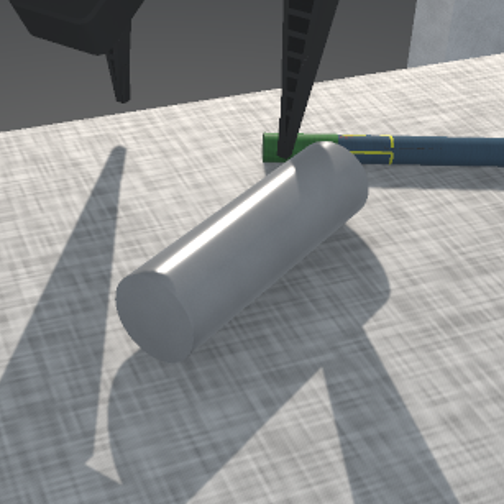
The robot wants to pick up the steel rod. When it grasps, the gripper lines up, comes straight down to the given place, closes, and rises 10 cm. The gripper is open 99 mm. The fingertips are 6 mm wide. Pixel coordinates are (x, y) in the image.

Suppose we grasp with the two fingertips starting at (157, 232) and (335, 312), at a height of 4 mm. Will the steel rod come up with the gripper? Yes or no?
Yes
